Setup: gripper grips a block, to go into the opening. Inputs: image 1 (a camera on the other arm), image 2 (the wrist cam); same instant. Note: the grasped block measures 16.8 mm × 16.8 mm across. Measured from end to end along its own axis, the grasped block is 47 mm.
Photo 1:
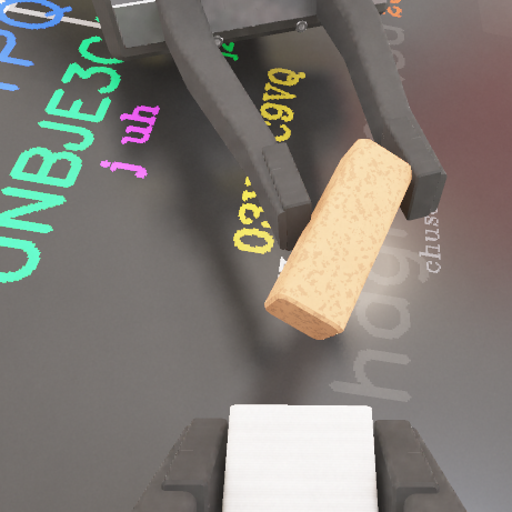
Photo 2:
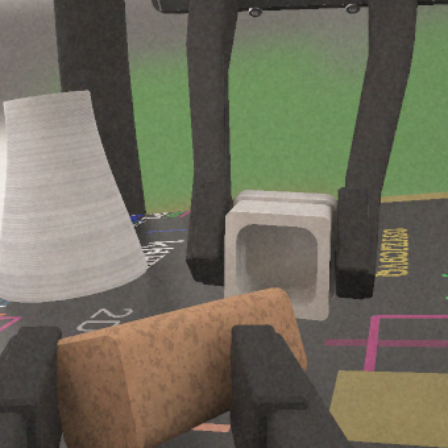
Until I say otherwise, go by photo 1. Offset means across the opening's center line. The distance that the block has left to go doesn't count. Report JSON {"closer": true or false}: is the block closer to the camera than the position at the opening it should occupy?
{"closer": false}
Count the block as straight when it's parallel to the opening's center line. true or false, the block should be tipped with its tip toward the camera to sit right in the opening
true
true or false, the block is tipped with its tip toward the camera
false
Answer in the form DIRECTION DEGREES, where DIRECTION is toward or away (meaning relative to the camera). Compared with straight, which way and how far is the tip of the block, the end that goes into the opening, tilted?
away 6.1
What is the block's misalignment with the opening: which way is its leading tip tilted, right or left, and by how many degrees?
Left, 24.7 degrees
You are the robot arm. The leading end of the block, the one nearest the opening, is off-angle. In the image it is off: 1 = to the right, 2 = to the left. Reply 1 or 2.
2
